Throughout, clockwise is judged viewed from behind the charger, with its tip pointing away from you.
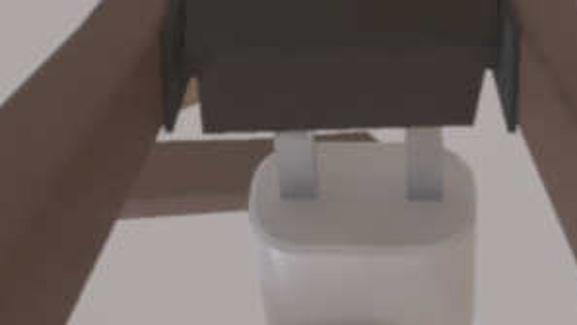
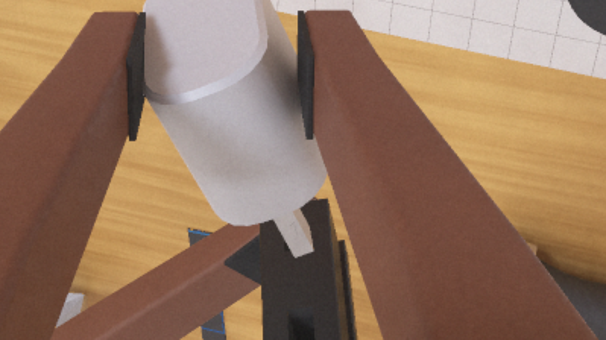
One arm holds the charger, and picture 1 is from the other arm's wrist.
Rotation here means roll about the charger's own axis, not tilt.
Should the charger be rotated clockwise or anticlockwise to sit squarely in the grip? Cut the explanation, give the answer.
clockwise
